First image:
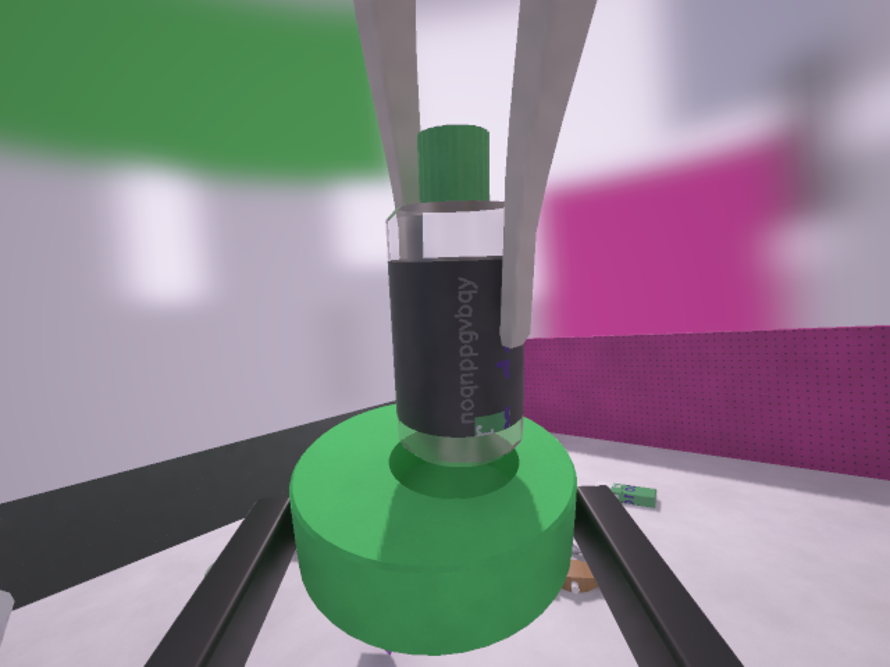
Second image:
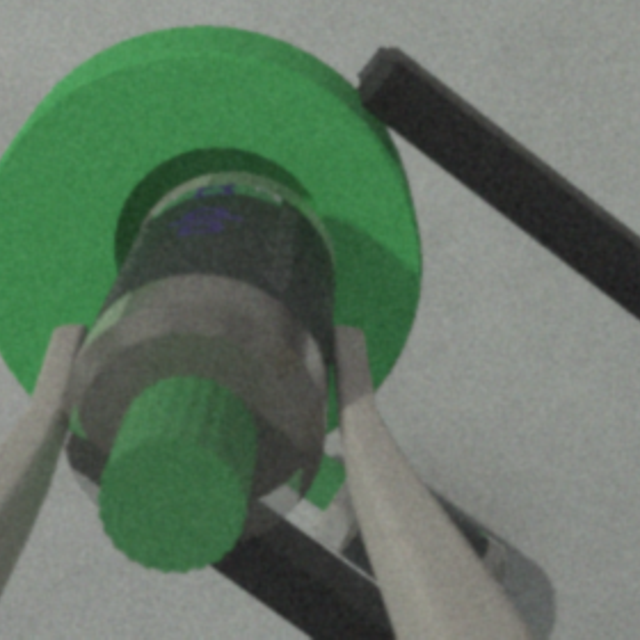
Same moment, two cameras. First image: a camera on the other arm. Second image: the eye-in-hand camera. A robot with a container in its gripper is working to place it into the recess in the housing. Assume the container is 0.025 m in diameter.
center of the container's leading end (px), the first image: (460, 439)
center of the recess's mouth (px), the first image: (453, 456)
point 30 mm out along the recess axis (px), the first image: (452, 317)
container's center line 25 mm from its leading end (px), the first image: (457, 318)
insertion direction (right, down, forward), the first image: [0.02, 0.97, 0.26]
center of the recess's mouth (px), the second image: (220, 249)
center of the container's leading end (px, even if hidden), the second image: (235, 264)
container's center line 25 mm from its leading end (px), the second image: (213, 347)
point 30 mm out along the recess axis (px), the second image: (203, 351)
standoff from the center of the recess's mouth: 5.0 mm
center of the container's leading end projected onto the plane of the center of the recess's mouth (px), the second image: (237, 249)
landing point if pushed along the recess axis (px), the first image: (460, 460)
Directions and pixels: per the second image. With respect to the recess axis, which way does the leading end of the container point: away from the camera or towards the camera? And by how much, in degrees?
1° away
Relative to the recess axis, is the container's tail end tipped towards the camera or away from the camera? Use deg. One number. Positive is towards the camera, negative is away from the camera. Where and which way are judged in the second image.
1
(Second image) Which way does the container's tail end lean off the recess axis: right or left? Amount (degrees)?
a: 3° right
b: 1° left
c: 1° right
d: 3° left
d
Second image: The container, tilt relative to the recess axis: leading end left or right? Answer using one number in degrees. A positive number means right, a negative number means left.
3
